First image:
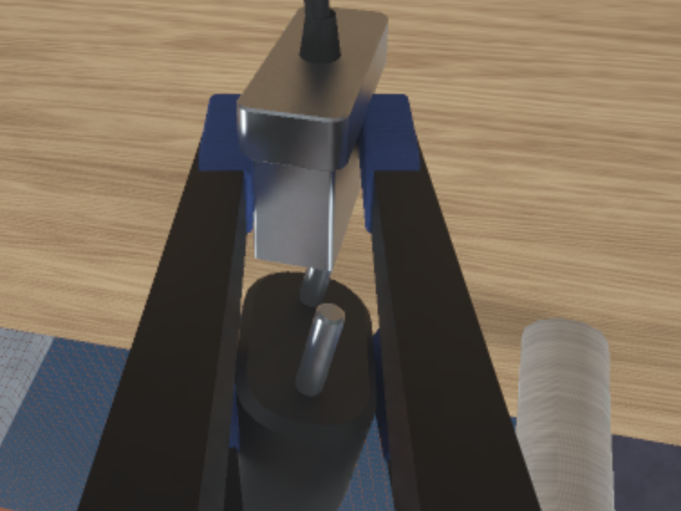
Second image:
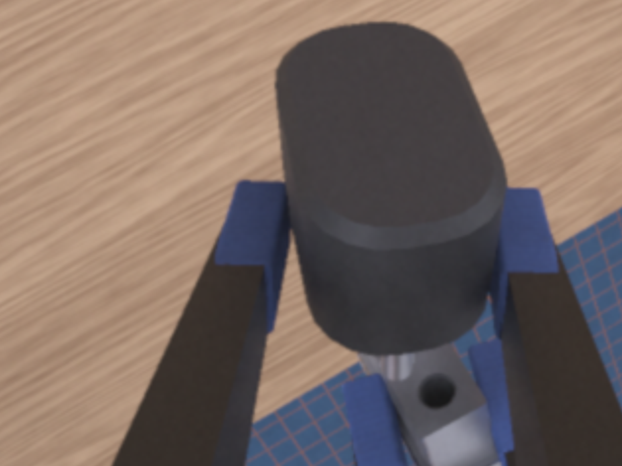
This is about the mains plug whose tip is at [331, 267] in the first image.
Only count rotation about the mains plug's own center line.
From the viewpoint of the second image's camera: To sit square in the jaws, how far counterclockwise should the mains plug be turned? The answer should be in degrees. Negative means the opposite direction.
-14
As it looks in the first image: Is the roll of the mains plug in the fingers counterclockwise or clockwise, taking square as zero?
clockwise
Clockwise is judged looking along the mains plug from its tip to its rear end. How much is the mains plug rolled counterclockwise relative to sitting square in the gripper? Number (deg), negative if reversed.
-14
